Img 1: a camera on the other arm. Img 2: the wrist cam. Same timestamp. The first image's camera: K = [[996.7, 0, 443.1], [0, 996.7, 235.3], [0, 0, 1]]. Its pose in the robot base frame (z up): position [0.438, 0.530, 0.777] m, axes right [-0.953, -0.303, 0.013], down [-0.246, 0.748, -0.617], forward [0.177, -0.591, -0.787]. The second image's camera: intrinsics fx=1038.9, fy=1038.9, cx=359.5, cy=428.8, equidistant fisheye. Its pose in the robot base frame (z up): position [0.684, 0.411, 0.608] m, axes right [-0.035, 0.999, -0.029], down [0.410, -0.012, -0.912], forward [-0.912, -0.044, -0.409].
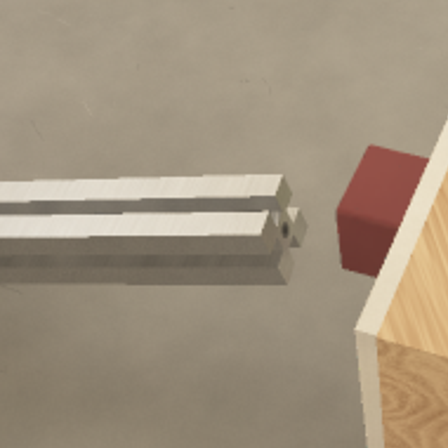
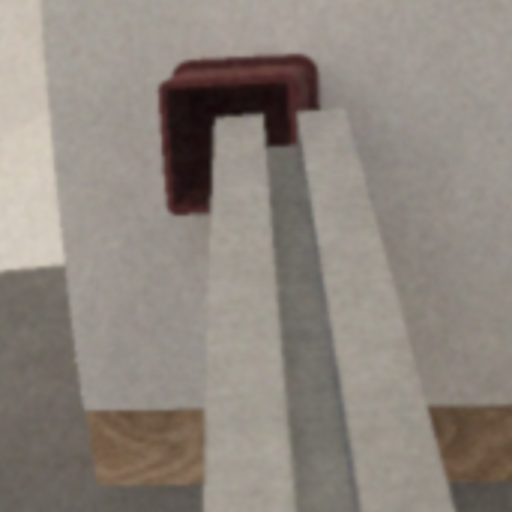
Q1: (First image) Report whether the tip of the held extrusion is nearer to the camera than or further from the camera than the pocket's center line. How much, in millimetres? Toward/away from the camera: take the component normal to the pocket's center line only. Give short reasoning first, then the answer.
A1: The first image: tip at x=285, y=230, pocket at x=355, y=206
The second image: tip at x=283, y=171, pocket at x=229, y=145
Let g be the gap along the axis, d the offset away from the first image's camera, and s the offset downward in the first image
s ≈ 10.2 mm
In the first image it looks 15.6 mm out along the axis: 0.96 g - 0.27 d + 0.01 s = 15.6
In the second image it looks -3.2 mm out along the axis: 0.22 g + 0.95 d - 0.22 s = -3.2
Solving: g = 14.9 mm, d = -4.5 mm
Final answer: Nearer, 4.5 mm
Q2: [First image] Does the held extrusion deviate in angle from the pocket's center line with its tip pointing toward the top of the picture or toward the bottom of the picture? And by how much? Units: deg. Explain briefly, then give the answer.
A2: Tip at x=285, y=230
50 mm back along its center line: x=113, y=231
If it were straight, that would be at x=108, y=183
The difference has a component of 46.7 px toward the bottom of the picture
At about 3.79 px/mm, that's 46.7 / 3.79 = 12.3 mm
Its back end leans asin(12.3 / 50) = 14° that way, so its tip points toward the top of the picture
Final answer: Up, 14°
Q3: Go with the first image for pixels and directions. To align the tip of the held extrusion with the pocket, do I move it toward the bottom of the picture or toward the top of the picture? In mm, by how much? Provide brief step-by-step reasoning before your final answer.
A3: Tip at x=285, y=230, pocket at x=355, y=206
Gap along the axis ≈ 15.0 mm
Pushed straight in, it lands at x=340, y=244
Its miss has a component of 40.4 px toward the bottom of the picture
Scale that way ≈ 3.96 px/mm
Offset = 40.4 / 3.96 = 10.2 mm
Final answer: Up, 10.2 mm
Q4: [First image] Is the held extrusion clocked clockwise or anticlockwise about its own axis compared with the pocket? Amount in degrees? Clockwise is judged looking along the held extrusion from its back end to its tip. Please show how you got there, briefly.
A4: Across its tip, its midline runs from x=274, y=260 to x=295, y=200
Matched to the pocket, that would run from x=274, y=260 to x=295, y=200
So it's rolled about 0°
Final answer: 0°
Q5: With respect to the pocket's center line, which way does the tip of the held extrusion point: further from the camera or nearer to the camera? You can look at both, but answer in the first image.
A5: Nearer
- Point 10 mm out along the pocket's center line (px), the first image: x=318, y=197
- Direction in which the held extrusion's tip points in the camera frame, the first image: [0.96, -0.01, -0.28]
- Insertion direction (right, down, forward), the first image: [0.95, 0.25, -0.18]
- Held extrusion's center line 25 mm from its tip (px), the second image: x=291, y=243
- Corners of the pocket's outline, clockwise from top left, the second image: x=165, y=88, x=288, y=82, x=293, y=203, x=174, y=207
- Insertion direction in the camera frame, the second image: [0.03, -0.41, 0.91]
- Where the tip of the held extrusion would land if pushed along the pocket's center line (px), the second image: x=292, y=156
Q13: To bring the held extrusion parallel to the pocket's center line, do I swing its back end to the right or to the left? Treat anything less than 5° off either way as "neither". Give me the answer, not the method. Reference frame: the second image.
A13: Left
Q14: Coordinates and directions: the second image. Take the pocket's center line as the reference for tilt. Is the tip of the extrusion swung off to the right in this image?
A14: No.
